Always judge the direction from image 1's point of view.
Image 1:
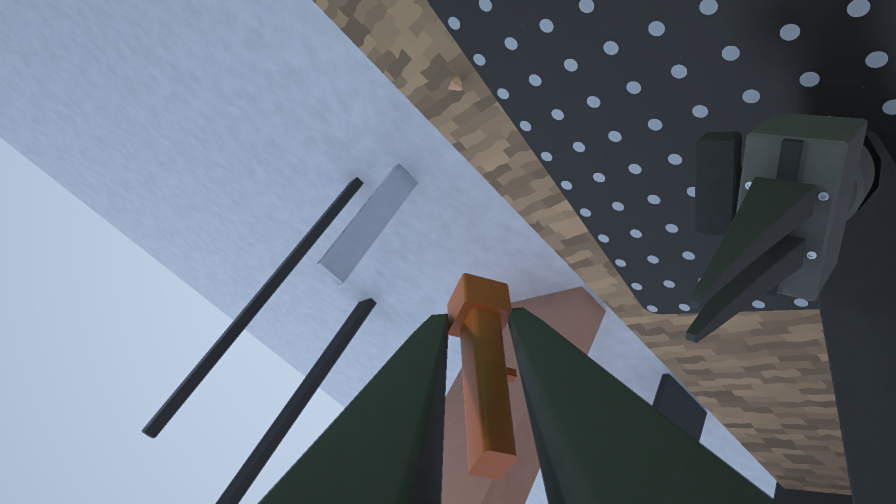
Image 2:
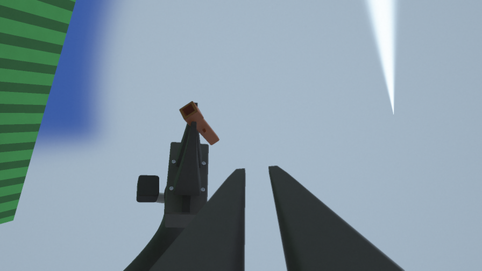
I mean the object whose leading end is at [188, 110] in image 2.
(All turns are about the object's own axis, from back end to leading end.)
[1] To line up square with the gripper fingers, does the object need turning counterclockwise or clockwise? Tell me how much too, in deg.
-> counterclockwise, 25.5°

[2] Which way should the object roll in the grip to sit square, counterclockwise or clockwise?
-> counterclockwise
